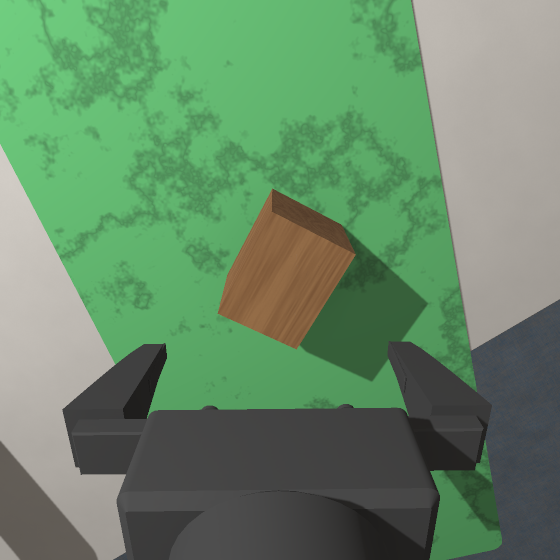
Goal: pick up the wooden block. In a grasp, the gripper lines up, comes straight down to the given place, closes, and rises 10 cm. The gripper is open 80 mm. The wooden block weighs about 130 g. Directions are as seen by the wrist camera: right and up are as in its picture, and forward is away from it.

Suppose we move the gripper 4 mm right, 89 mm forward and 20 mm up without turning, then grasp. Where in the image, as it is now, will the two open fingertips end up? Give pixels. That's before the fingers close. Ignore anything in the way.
(213, 289) and (357, 288)

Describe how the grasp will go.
The fingers miss it, and close on air.

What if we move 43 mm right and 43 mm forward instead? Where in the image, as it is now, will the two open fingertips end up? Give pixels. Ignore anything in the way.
(284, 335) and (460, 334)

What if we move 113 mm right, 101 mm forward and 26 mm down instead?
(405, 368) and (543, 367)

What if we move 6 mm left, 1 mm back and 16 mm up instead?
(149, 306) and (372, 304)

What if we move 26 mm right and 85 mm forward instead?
(251, 326) and (398, 325)

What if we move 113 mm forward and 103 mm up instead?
(212, 151) and (344, 150)

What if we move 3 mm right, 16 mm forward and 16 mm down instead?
(183, 384) and (385, 382)

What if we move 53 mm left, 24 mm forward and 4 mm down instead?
(52, 351) and (246, 349)

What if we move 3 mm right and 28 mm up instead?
(174, 273) and (395, 271)
